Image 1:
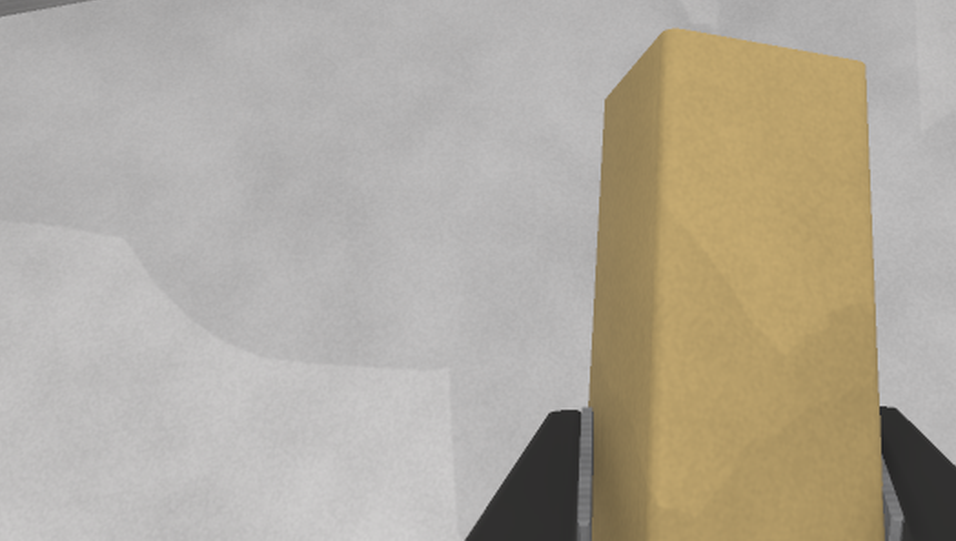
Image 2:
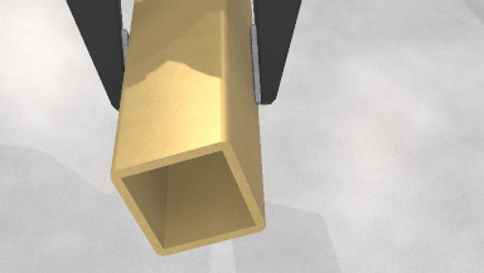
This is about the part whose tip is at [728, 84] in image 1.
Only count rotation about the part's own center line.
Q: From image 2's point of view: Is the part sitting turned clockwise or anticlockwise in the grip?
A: anticlockwise
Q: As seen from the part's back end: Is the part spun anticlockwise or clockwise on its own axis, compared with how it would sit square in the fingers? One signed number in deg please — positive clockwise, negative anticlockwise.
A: 17
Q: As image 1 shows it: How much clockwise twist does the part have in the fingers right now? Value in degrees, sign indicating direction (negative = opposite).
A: 17
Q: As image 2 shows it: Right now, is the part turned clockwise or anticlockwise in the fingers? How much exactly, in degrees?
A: anticlockwise, 17°
